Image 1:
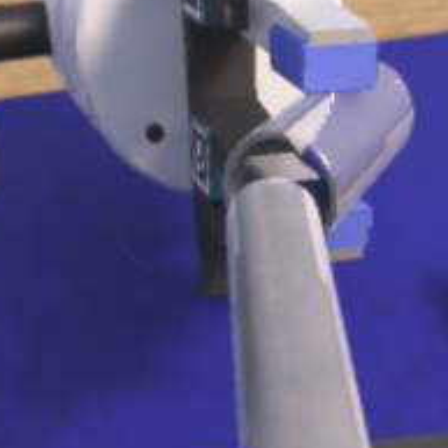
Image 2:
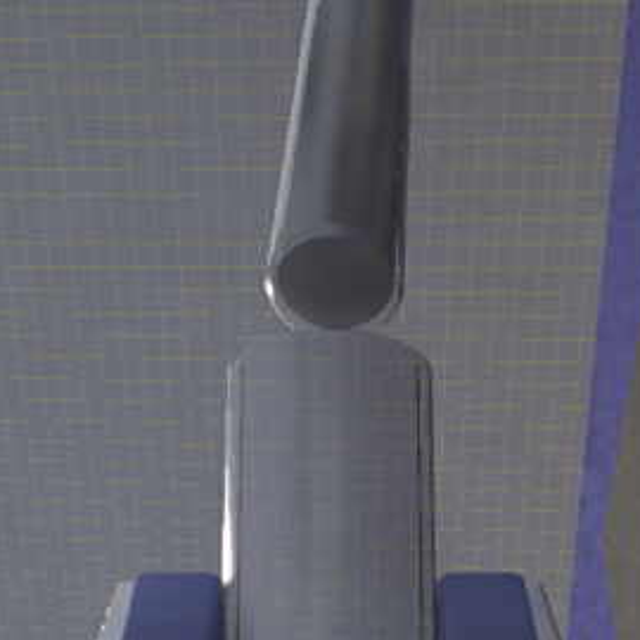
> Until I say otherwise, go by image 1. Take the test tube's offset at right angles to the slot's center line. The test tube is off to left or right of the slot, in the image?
Right
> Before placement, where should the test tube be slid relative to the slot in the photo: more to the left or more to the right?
It should be slid more to the left.
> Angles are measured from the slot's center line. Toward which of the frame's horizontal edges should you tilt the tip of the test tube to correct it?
Toward the bottom edge
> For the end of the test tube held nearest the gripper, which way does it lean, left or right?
right
